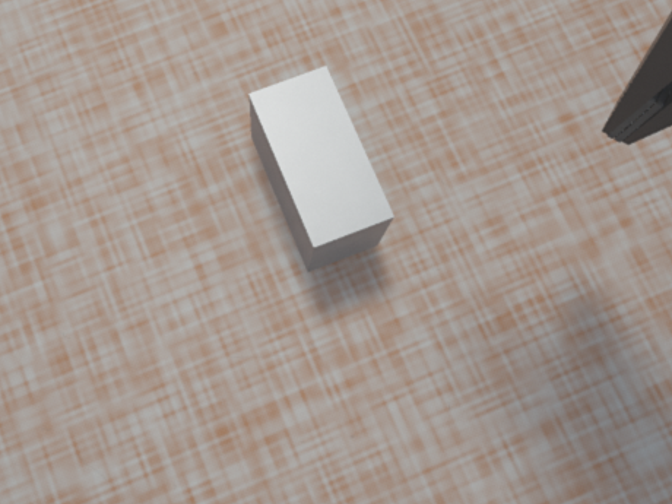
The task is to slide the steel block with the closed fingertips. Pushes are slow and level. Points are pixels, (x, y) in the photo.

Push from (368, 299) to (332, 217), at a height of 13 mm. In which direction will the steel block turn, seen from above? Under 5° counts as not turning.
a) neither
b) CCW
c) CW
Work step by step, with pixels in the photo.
In the photo, it goes mostly up.
The center of mass is at (316, 173). Projected to the push's height, it's at (315, 177).
The push's line passes through the center of mass.
Pushing up, through the center of mass, slides it with almost no turn.
Answer: a
